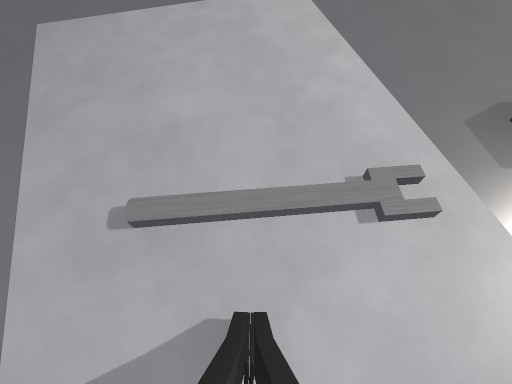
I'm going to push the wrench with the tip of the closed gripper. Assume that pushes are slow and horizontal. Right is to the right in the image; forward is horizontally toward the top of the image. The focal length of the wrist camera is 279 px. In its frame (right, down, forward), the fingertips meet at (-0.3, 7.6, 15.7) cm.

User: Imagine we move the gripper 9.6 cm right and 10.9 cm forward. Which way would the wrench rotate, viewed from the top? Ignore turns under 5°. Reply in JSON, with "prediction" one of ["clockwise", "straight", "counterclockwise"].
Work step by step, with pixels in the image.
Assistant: The push goes from (249, 327) to (377, 170).
In the image, it goes mostly up.
The center of mass is at (296, 200).
The push's line passes right of the center of mass.
Pushing up, right of the center of mass, turns it counterclockwise.
Answer: {"prediction": "counterclockwise"}

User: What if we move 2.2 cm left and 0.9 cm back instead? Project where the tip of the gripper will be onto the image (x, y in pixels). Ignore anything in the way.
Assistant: (209, 346)

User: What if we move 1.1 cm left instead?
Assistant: (231, 327)

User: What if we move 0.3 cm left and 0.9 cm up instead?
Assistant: (245, 326)

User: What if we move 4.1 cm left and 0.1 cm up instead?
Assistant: (175, 327)

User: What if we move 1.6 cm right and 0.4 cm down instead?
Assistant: (277, 328)
